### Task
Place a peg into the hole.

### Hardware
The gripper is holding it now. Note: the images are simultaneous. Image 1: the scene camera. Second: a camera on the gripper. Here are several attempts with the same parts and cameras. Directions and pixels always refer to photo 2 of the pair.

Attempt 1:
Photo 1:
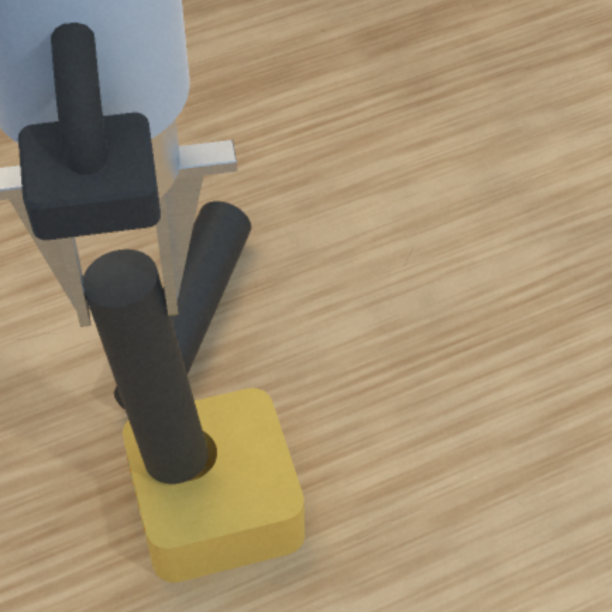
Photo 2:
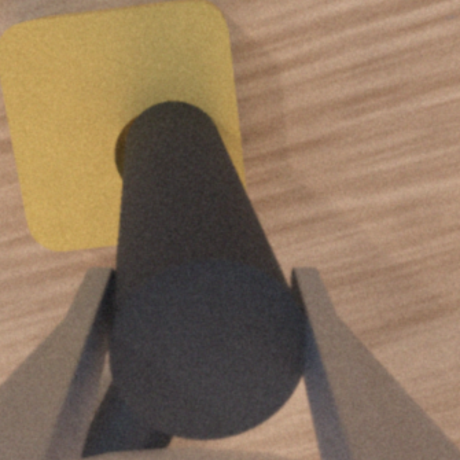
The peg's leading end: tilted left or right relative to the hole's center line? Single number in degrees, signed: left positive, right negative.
5

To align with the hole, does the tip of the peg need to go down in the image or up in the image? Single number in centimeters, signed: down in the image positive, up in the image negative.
0.39
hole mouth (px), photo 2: [161, 155]

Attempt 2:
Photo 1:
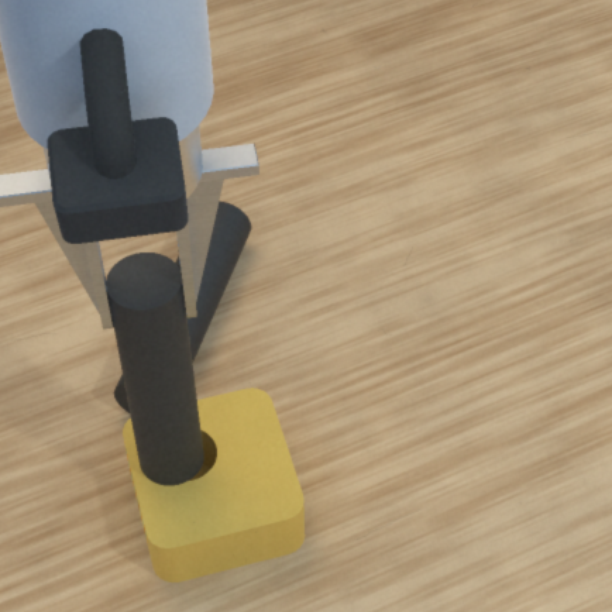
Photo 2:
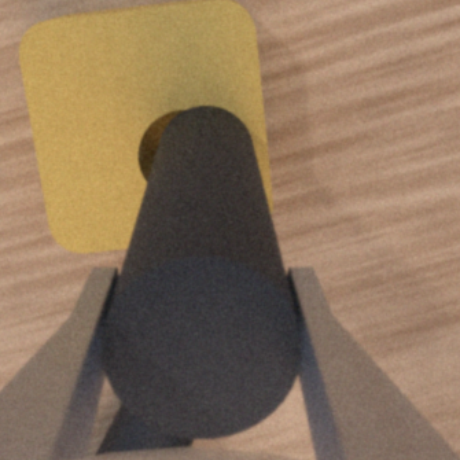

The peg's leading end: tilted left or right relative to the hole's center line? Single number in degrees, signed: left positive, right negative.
0

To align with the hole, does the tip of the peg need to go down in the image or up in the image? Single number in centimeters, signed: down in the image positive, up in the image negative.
0.15
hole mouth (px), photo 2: [185, 156]

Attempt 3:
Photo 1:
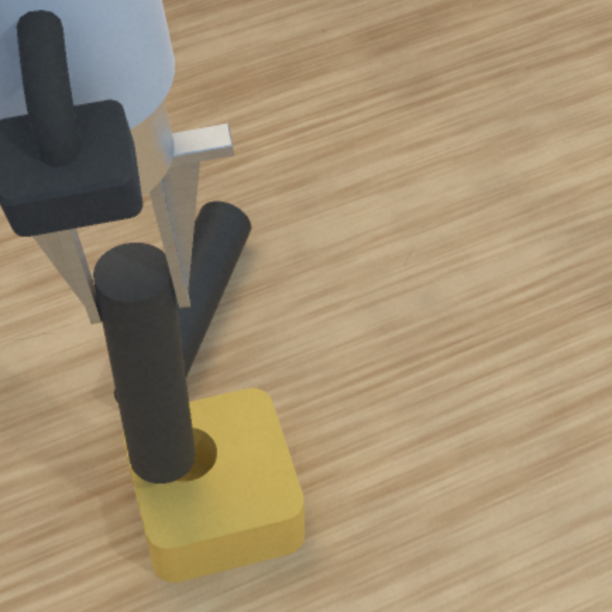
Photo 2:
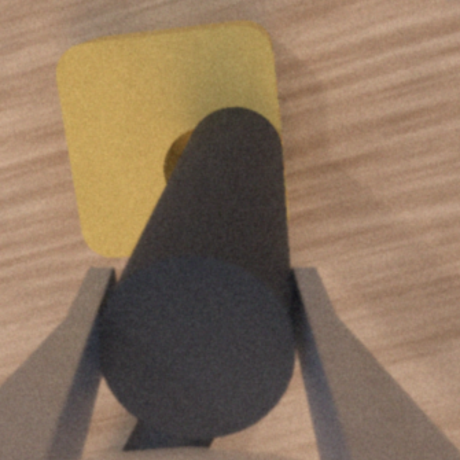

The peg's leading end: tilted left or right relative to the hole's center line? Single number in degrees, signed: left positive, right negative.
0

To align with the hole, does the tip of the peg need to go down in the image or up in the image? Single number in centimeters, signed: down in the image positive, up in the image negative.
1.03
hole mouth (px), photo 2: [207, 170]

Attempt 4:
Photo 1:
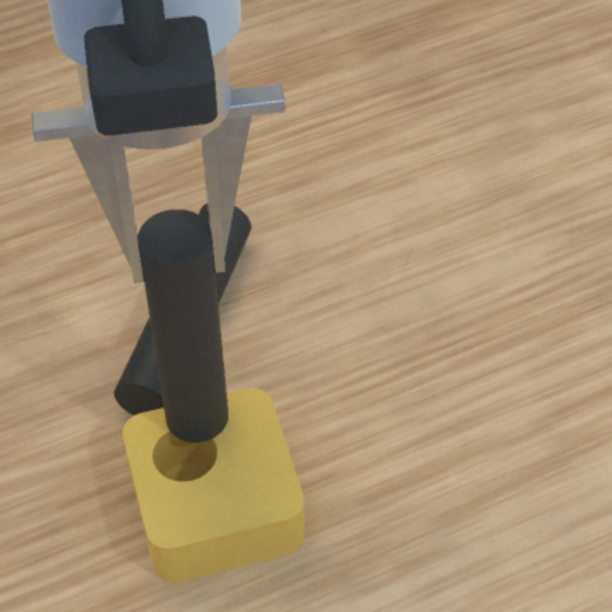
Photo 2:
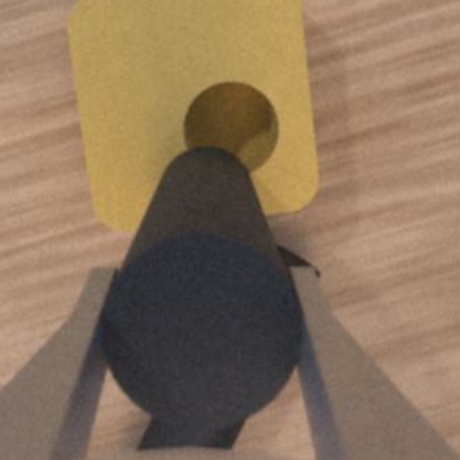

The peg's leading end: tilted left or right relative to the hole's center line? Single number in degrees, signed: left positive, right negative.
0

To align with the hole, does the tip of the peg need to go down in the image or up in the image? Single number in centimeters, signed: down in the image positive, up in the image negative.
-2.12
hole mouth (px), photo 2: [231, 129]

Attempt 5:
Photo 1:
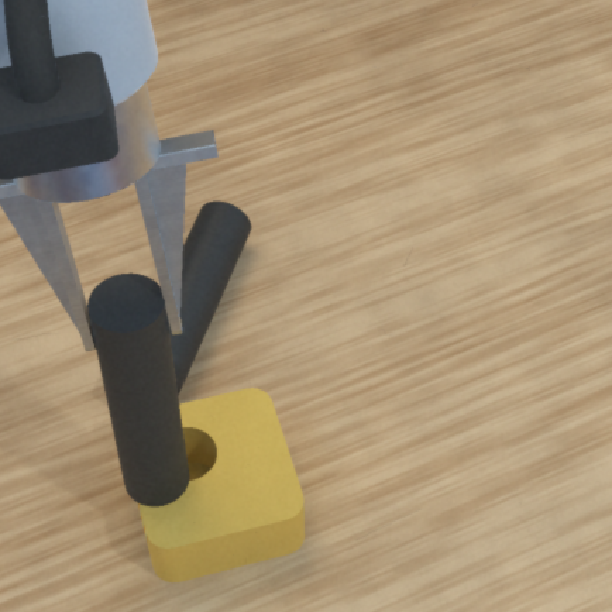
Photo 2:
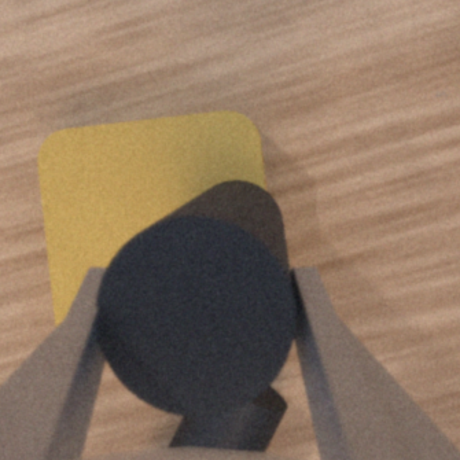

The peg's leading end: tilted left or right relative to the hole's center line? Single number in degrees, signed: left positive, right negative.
0

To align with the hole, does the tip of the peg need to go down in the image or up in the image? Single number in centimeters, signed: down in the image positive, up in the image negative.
1.19
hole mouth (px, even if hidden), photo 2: [191, 261]

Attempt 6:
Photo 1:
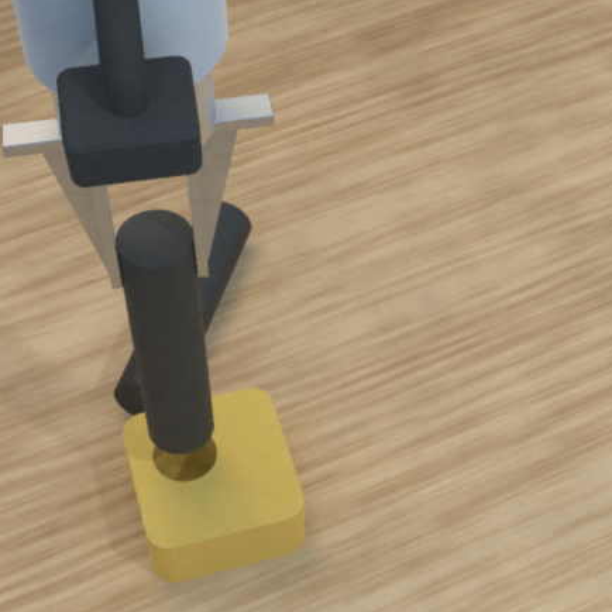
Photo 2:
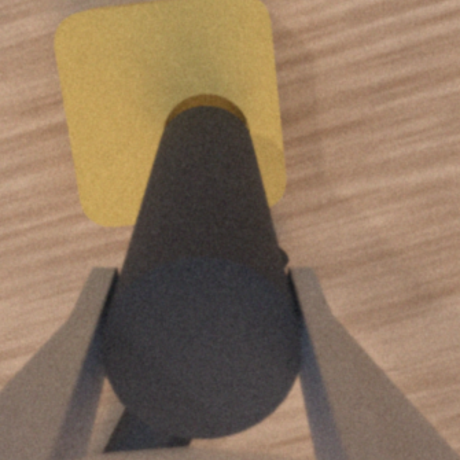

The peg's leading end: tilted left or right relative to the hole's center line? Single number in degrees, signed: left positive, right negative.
0

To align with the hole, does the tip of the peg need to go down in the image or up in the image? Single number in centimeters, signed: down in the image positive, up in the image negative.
0.00
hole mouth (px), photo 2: [206, 137]
